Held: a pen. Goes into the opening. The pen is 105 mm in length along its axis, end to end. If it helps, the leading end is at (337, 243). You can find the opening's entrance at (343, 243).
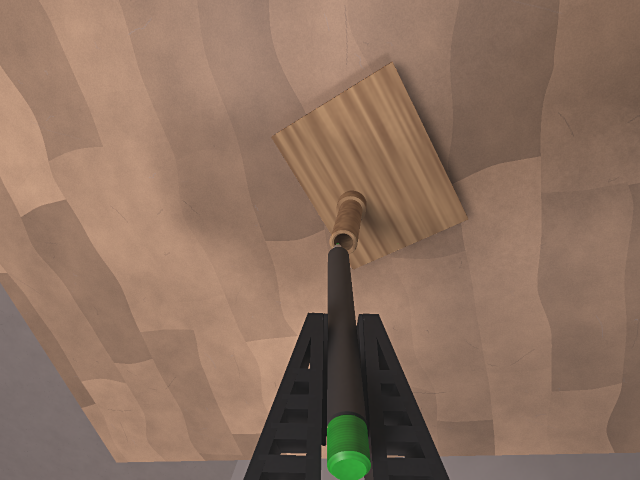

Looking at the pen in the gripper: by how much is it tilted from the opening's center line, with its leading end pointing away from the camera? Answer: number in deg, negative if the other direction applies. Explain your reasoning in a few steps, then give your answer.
Leading end at (337, 243)
50 mm back along its center line: (341, 309)
If it were straight, that would be at (320, 309)
The difference has a component of 4.1 px toward the camera
At about 2.46 px/mm, that's 4.1 / 2.46 = 1.7 mm
Its back end leans asin(1.7 / 50) = 2° that way, so its leading end points away from the camera
Answer: 2
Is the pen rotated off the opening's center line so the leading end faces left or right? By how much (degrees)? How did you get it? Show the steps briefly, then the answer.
Leading end at (337, 243)
50 mm back along its center line: (341, 309)
If it were straight, that would be at (320, 309)
The difference has a component of 19.6 px right
At about 3.02 px/mm, that's 19.6 / 3.02 = 6.5 mm
Its back end leans asin(6.5 / 50) = 7° that way, so its leading end points left
Answer: 7° left
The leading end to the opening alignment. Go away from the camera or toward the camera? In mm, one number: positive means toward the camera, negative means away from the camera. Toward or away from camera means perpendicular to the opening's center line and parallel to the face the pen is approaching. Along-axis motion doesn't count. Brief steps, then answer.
Leading end at (337, 243), opening at (343, 243)
Gap along the axis ≈ 13.6 mm
Pushed straight in, it lands at (340, 231)
Its miss has a component of 10.6 px toward the camera
Scale that way ≈ 1.86 px/mm
Offset = 10.6 / 1.86 = 5.7 mm
Answer: -5.7
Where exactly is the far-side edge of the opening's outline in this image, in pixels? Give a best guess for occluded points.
(341, 251)
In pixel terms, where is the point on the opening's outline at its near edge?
(345, 234)
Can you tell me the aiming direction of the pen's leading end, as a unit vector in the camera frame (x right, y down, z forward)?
[0.02, -0.41, 0.91]
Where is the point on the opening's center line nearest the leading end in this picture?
(340, 256)
